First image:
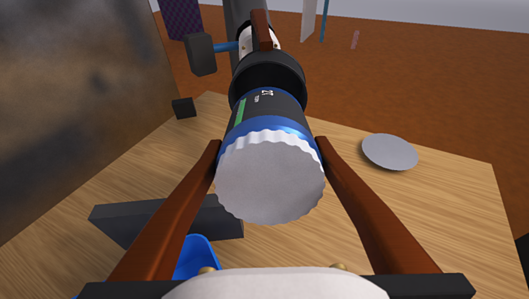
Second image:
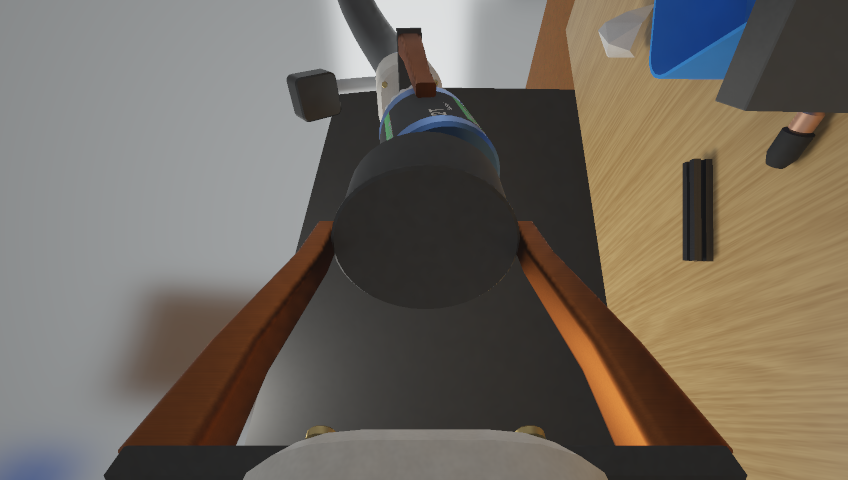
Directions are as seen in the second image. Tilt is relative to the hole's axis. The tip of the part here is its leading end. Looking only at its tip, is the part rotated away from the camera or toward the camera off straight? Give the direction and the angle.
Toward the camera, 3°
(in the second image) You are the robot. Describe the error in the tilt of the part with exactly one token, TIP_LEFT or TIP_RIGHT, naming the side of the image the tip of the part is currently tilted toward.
TIP_RIGHT
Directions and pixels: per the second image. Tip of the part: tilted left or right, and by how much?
Right by 8°
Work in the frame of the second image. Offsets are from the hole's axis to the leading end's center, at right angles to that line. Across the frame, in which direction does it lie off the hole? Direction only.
right
